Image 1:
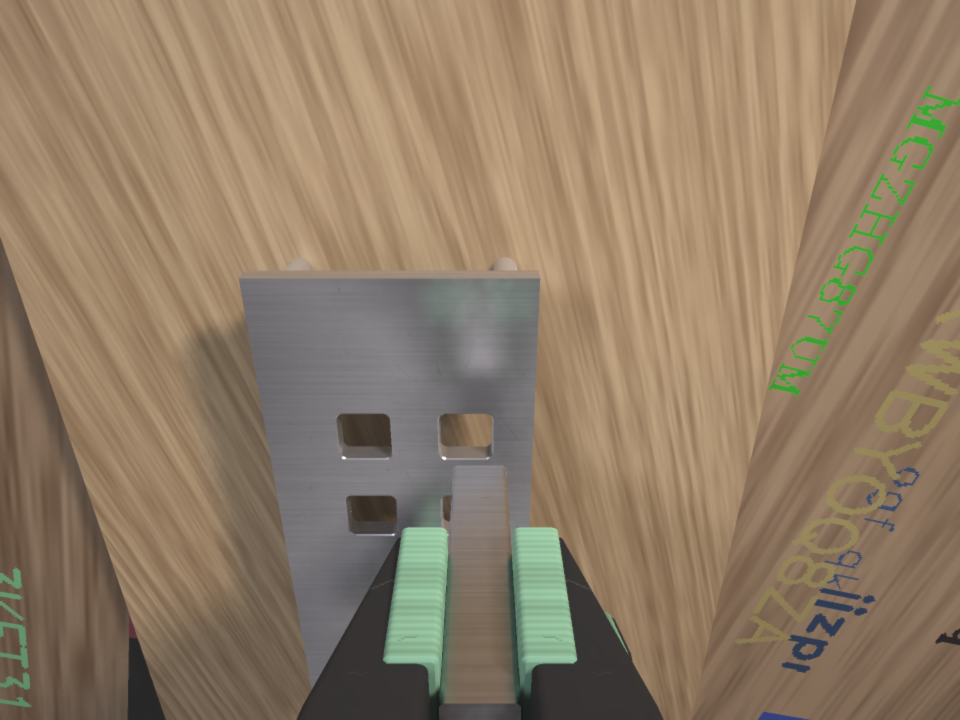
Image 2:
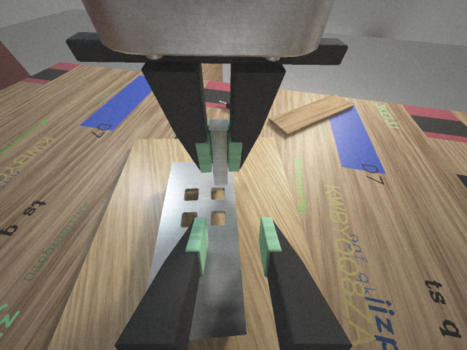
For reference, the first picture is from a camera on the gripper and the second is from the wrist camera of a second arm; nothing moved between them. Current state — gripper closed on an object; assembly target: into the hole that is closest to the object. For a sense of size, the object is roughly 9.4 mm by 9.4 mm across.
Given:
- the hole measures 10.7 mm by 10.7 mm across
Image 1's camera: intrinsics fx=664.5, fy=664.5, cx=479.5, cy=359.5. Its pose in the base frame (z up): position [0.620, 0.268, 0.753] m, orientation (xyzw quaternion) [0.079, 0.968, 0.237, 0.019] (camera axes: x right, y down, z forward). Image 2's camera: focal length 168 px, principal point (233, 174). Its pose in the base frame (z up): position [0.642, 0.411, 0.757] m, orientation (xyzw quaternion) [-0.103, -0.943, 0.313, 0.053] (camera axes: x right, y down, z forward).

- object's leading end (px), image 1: (479, 487)
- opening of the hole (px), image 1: (465, 437)
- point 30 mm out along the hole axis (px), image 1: (462, 541)
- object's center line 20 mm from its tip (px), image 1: (479, 568)
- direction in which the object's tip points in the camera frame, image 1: [0.00, -0.44, 0.90]
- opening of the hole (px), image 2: (217, 193)
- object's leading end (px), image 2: (220, 179)
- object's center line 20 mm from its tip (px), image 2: (220, 160)
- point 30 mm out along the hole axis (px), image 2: (215, 169)
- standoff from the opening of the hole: 17.3 mm
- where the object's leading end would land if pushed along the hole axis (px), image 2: (221, 192)
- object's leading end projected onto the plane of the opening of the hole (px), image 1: (479, 432)

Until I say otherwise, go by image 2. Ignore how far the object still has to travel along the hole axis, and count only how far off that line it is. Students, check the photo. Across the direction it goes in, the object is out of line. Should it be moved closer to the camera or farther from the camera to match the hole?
Closer

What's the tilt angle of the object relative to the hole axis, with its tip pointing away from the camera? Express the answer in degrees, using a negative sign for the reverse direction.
-1

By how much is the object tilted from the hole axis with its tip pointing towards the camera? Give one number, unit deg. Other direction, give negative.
1
